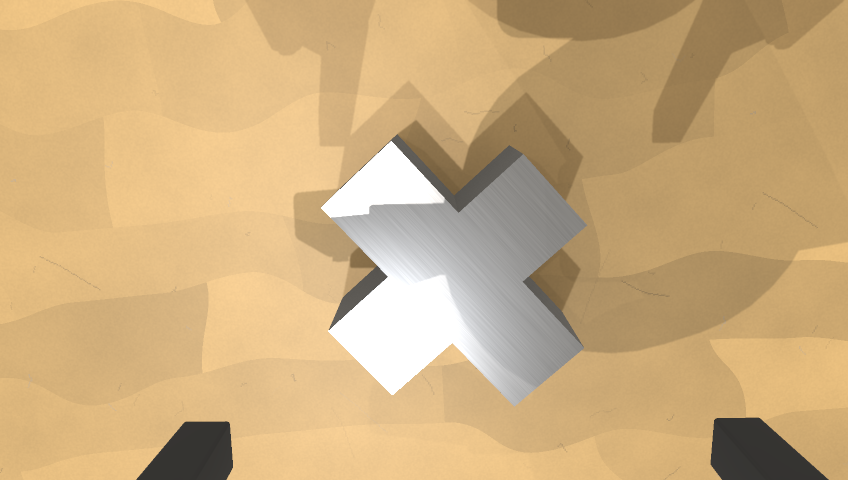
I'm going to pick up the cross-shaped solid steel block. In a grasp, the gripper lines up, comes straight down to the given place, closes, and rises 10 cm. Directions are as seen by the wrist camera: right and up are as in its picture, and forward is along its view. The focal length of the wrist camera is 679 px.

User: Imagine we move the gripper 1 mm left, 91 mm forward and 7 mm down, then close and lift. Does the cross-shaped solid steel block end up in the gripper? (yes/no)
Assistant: no

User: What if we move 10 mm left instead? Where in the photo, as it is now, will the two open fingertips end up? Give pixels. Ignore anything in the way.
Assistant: (169, 446) and (651, 443)
